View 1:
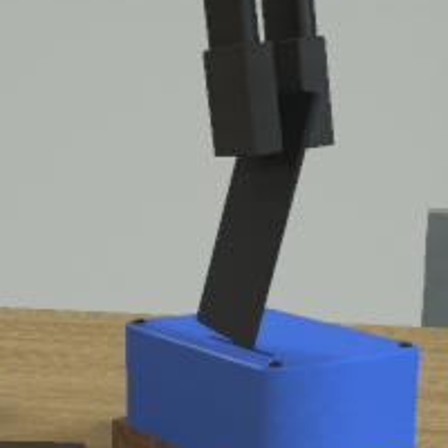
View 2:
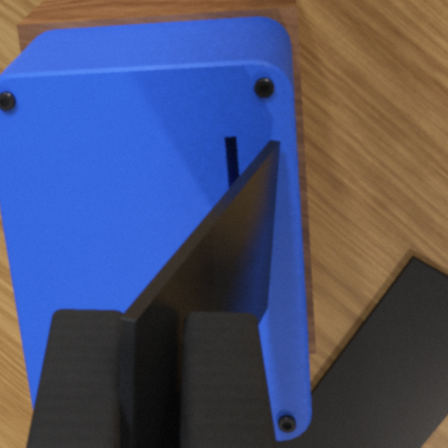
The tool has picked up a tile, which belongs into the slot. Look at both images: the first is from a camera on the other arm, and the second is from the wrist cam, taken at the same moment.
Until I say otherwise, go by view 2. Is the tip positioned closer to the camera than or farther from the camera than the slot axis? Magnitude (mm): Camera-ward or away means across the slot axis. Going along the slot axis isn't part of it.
1 mm closer
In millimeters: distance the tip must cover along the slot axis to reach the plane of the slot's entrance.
4 mm
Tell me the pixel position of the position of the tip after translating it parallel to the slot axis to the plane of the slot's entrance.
[269, 216]
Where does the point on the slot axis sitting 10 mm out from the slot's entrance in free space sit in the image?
[234, 241]
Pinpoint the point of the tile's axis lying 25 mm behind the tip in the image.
[236, 276]
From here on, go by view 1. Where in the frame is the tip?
[223, 335]
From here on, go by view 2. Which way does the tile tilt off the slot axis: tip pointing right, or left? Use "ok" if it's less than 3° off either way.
right
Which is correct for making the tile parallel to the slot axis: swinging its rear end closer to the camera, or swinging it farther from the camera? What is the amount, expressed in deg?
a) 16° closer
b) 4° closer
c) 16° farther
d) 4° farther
d
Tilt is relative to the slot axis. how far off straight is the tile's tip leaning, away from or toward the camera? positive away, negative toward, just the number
+4°
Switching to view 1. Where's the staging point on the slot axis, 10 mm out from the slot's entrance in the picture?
[240, 314]
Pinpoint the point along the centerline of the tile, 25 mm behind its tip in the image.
[242, 258]
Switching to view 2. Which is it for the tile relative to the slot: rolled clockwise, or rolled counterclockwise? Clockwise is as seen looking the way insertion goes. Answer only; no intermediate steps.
clockwise
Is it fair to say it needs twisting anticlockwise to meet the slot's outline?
Yes
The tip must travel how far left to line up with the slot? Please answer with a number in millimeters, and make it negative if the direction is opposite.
7
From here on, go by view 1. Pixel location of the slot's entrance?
[239, 345]
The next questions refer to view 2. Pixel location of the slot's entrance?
[236, 218]
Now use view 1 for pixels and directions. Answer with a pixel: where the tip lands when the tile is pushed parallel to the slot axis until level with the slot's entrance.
[222, 348]
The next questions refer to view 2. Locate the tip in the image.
[269, 225]
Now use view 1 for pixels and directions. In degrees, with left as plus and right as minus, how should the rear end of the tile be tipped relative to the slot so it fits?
+13°
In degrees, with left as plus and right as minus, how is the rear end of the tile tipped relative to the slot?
-13°
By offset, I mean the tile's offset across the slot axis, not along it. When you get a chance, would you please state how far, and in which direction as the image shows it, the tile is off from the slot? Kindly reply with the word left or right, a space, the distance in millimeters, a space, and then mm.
left 5 mm
